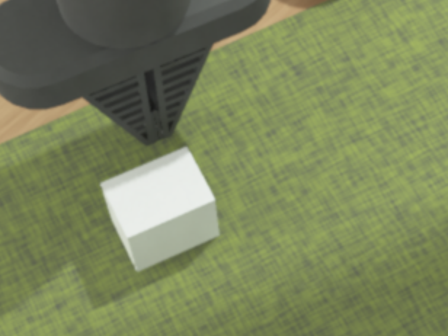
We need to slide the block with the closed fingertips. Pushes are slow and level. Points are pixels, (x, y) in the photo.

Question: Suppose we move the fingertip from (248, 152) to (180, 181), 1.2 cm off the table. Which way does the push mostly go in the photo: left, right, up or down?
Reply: left

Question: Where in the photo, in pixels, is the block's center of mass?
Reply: (161, 210)

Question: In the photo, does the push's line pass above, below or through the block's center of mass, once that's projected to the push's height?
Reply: Above it

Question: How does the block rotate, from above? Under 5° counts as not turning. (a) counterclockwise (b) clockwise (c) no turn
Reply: a
